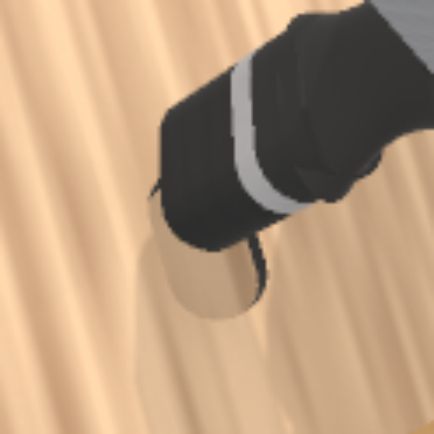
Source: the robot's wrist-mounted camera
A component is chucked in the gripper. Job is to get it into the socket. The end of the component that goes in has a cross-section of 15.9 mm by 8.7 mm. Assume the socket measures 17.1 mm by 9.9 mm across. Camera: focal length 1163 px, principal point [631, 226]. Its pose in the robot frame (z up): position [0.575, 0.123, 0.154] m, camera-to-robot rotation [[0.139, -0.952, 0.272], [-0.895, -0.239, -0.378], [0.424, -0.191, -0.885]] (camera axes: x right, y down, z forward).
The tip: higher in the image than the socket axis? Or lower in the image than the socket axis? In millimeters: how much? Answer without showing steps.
Higher, 5 mm
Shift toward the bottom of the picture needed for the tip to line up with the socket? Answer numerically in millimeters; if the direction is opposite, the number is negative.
5
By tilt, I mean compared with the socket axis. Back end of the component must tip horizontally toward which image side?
Left
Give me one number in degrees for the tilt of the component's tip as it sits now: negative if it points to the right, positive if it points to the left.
+26°
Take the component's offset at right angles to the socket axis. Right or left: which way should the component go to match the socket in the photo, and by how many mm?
Right, 2 mm
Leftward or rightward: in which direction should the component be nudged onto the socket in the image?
Rightward
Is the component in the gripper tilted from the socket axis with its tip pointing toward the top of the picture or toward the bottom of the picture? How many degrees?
Down, 11 degrees
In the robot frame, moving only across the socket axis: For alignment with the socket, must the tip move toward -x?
Yes
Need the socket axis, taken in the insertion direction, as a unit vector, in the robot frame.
[0.00, 0.00, -1.00]
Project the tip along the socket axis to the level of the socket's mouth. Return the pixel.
[191, 194]
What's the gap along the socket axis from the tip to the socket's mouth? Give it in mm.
Unclear when looking along the axis: probably 0 to 13 mm. A side view would help.
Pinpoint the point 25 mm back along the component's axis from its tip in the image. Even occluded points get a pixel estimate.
[358, 82]
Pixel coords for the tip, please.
[198, 177]
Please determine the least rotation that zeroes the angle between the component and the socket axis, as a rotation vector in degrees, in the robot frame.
[-24, -15, 0]
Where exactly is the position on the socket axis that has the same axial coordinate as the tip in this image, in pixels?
[216, 226]
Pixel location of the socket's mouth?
[208, 240]
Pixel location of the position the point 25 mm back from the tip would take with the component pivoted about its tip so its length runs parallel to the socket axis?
[228, 106]
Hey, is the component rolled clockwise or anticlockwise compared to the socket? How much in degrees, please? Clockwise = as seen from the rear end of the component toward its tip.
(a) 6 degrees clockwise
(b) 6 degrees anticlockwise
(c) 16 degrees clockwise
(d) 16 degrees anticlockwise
c
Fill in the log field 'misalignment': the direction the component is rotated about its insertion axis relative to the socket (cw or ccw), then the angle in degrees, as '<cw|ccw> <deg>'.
cw 16
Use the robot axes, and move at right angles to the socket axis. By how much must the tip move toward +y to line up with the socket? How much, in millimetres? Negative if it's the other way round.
-3
